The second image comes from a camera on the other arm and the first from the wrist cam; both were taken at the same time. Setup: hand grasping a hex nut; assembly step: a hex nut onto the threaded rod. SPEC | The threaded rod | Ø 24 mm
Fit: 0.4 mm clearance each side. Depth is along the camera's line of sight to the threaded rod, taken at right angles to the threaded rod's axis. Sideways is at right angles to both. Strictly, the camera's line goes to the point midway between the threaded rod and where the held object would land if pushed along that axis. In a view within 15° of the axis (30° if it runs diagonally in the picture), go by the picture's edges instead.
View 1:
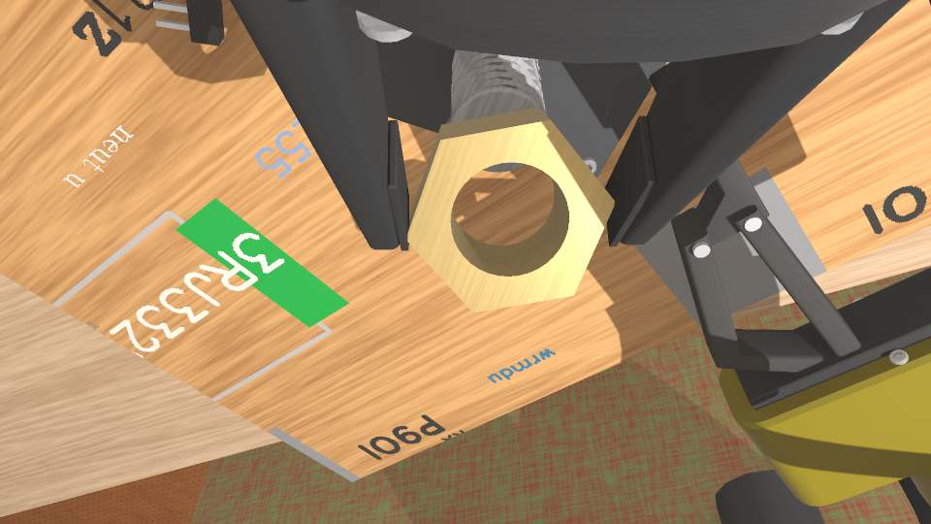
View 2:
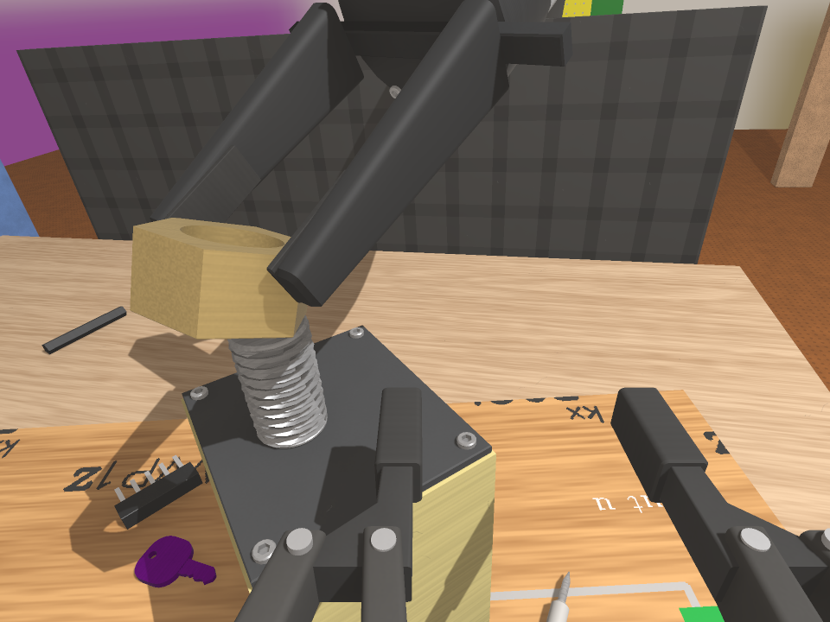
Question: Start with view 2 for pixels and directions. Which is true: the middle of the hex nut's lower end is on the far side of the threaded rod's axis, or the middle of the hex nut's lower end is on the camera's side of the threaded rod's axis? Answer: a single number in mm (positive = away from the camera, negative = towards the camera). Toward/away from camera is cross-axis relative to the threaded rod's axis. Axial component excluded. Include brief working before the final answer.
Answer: View 2: leading end at (226, 312), threaded rod at (266, 324)
View 1: leading end at (502, 196), threaded rod at (499, 133)
Let g be the gap along the axis, d the offset away from view 2's camera, and s the offset to the right in view 2
s ≈ -9.2 mm
In view 2 it looks 5.6 mm out along the axis: 0.86 g + 0.5 d + 0.02 s = 5.6
In view 1 it looks -0.2 mm across the axis (right is positive): -0.83 d + 0.56 s = -0.2
Solving: g = 10.2 mm, d = -6.0 mm
Answer: -6.0
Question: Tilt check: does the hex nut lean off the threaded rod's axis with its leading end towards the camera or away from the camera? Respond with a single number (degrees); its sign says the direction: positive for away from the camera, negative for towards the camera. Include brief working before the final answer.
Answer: If it were straight, the hex nut would be seen about 62° from end-on
It's seen about 72° from end-on
Its back end leans 72 - 62 = 10° away from the camera, so its leading end points towards the camera
Answer: -10
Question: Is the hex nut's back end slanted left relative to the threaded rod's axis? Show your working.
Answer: Leading end at (226, 312)
20 mm back along its center line: (234, 237)
If it were straight, that would be at (205, 242)
The difference has a component of 29.2 px right
At about 4.28 px/mm, that's 29.2 / 4.28 = 6.8 mm
Its back end leans asin(6.8 / 20) = 20° that way, so its leading end points left
Answer: no
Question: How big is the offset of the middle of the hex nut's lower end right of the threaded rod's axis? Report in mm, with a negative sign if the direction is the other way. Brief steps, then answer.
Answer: Leading end at (226, 312), threaded rod at (266, 324)
Gap along the axis ≈ 10.1 mm
Pushed straight on, it lands at (236, 343)
Its miss has a component of 34.4 px left
Scale that way ≈ 3.73 px/mm
Offset = 34.4 / 3.73 = 9.2 mm
Answer: -9.2
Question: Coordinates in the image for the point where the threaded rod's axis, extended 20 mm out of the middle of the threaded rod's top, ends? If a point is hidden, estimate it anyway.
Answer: (250, 262)
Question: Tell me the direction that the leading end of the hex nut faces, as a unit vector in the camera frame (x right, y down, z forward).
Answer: [-0.20, 0.94, 0.27]
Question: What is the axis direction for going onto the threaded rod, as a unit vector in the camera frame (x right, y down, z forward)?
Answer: [0.06, 0.84, 0.54]
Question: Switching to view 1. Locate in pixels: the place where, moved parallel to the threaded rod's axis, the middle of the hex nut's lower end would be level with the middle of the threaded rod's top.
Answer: (500, 172)
